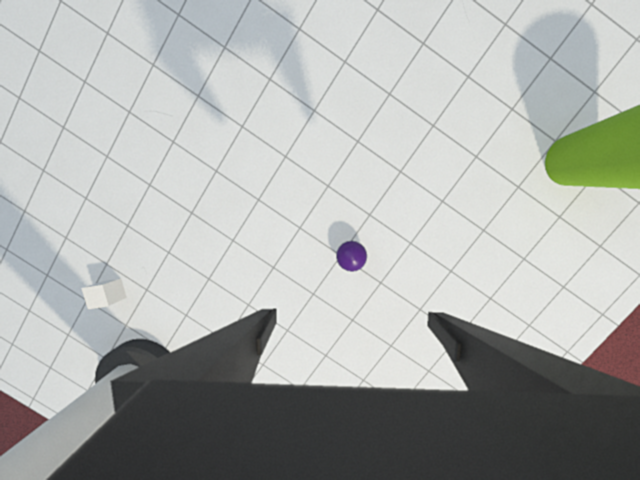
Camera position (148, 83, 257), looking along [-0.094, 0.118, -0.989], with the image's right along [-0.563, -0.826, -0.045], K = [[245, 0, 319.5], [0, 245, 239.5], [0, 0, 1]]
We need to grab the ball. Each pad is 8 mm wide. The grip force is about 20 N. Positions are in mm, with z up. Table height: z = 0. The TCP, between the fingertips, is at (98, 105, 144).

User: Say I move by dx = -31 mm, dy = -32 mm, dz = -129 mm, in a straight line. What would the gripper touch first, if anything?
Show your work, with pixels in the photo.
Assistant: Path of the gripper's tip: (351, 316) to (384, 266)
Height above the table: 144 mm to 15 mm
After 123 mm, a finger hits the ball at (344, 264).
Answer: The ball

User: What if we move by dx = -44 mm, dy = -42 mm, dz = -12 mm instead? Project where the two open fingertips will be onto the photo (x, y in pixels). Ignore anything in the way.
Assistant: (392, 329) and (531, 333)

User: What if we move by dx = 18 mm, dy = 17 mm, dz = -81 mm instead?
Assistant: (269, 263) and (358, 264)
